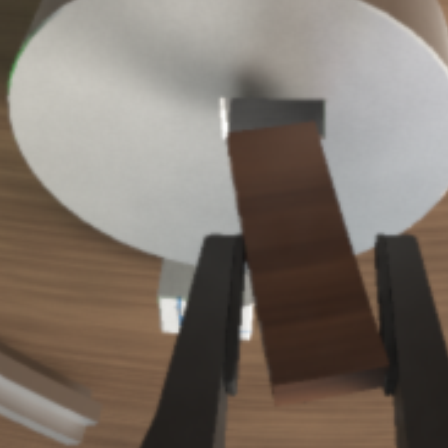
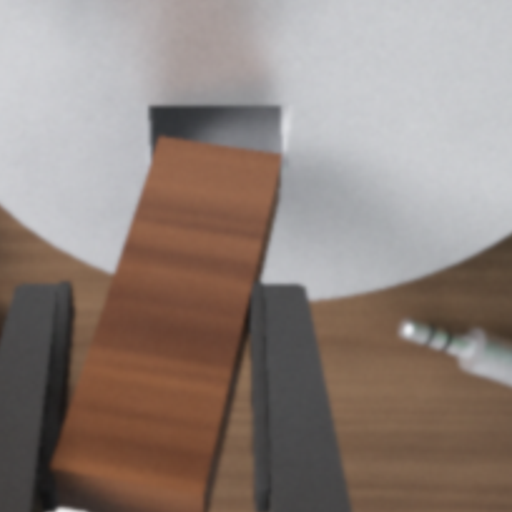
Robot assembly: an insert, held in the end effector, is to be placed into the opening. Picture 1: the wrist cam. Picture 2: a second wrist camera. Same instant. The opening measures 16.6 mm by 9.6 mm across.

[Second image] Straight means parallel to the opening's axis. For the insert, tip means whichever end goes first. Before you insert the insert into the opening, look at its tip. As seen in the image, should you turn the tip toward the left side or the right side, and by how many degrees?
The left side, 11 degrees
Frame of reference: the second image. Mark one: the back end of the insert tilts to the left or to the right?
left
